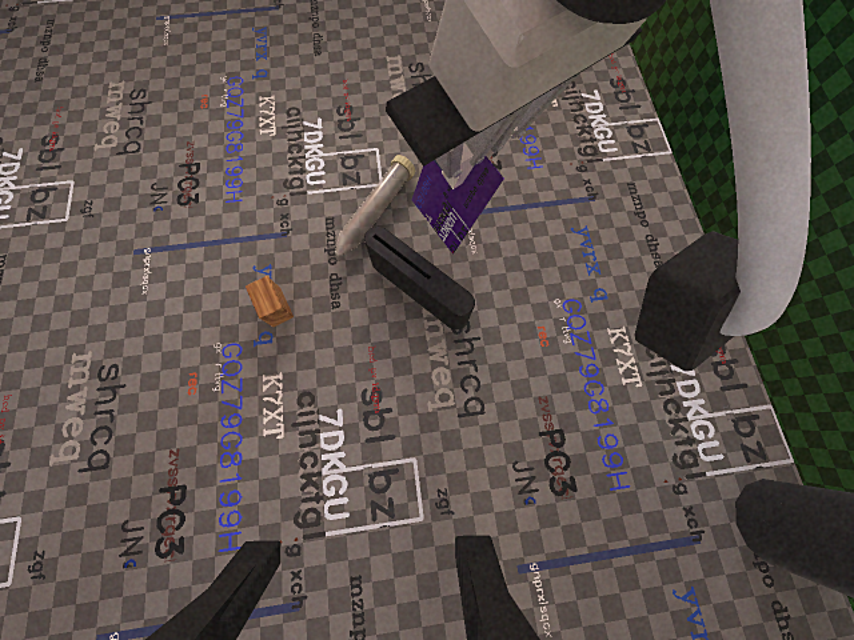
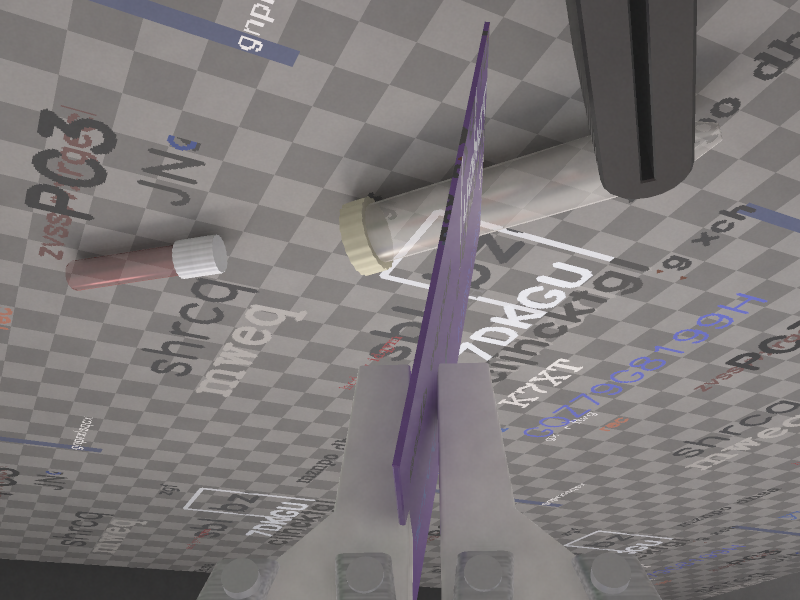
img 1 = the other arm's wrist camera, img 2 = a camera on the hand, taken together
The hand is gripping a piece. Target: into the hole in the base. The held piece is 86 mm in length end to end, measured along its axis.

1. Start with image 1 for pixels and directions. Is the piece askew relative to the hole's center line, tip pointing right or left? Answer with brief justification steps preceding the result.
Tip at (432, 226)
30 mm back along its center line: (443, 203)
If it were straight, that would be at (433, 203)
The difference has a component of 10.5 px right
At about 1.45 px/mm, that's 10.5 / 1.45 = 7.2 mm
Its back end leans asin(7.2 / 30) = 14° that way, so its tip points left
So: left
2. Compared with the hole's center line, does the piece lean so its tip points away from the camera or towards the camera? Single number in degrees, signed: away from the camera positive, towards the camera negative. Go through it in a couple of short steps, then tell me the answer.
Tip at (432, 226)
30 mm back along its center line: (443, 203)
If it were straight, that would be at (433, 203)
The difference has a component of 1.1 px away from the camera
At about 1.26 px/mm, that's 1.1 / 1.26 = 0.9 mm
Its back end leans asin(0.9 / 30) = 2° that way, so its tip points towards the camera
So: -2
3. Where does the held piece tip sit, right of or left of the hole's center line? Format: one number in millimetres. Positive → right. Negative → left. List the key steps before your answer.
Tip at (432, 226), hole at (401, 256)
Gap along the axis ≈ 5.3 mm
Pushed straight in, it lands at (432, 230)
Its miss has a component of 31.6 px right
Scale that way ≈ 1.29 px/mm
Offset = 31.6 / 1.29 = 24.5 mm
So: 24.5
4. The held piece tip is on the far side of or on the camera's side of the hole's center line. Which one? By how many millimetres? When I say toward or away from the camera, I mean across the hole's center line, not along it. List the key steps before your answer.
Image 1: tip at (432, 226), hole at (401, 256)
Image 2: tip at (482, 139), hole at (643, 96)
Let g be the gap along the axis, d the offset away from image 1's camera, and s the offset to the right in image 1
s ≈ 24.5 mm
In image 1 it looks 19.4 mm out along the axis: 0.44 g + 0.89 d - 0.09 s = 19.4
In image 2 it looks -1.5 mm out along the axis: 0.74 g + 0.38 d - 0.55 s = -1.5
Solving: g = 5.0 mm, d = 21.8 mm
So: 21.8 mm to the far side
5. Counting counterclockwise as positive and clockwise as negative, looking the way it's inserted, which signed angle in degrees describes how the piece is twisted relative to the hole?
-13°
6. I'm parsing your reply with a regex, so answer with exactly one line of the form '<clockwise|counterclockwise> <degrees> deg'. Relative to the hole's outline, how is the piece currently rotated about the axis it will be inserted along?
clockwise 13 deg
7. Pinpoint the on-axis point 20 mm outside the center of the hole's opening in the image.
(399, 243)
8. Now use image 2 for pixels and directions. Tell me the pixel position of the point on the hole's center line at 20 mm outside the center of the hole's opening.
(663, 174)
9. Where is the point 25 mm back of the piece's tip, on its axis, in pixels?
(465, 231)
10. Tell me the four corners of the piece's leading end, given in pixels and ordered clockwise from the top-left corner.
(484, 27), (489, 28), (480, 226), (476, 226)
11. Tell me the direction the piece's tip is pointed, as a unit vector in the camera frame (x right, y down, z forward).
[0.18, -0.79, 0.59]
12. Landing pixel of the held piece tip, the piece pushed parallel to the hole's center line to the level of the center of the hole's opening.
(479, 119)
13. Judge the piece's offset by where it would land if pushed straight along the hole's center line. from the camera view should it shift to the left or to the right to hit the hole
to the right
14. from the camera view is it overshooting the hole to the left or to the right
to the left
